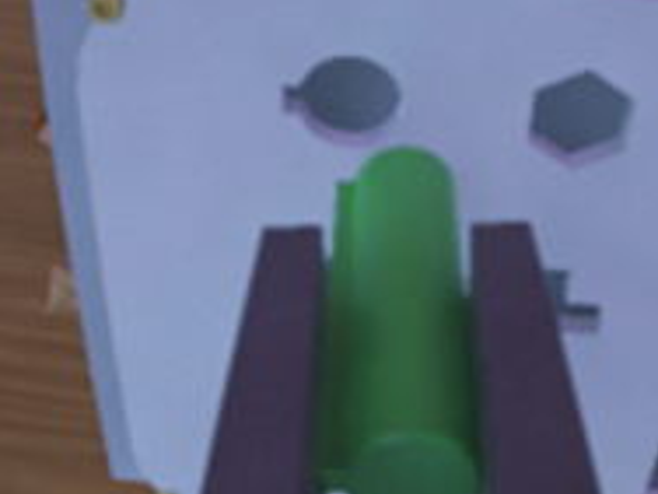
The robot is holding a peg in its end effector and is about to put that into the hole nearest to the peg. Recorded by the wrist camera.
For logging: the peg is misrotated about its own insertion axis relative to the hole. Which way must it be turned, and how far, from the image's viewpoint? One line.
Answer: clockwise 4 degrees
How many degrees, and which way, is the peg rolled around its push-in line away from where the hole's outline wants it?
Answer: 4° counterclockwise.
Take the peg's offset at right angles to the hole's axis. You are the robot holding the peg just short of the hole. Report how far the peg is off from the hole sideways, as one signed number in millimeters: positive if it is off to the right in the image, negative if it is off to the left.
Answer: +8.3 mm
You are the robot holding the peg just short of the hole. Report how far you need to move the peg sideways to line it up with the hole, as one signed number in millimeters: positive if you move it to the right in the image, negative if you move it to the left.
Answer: -8.3 mm
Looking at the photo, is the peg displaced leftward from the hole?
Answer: No
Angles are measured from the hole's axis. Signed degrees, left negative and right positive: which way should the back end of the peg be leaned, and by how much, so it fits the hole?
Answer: -3°
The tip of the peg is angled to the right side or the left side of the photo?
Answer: It is angled to the left side.
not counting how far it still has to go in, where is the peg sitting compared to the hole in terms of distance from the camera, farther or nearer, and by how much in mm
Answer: farther, 6.3 mm
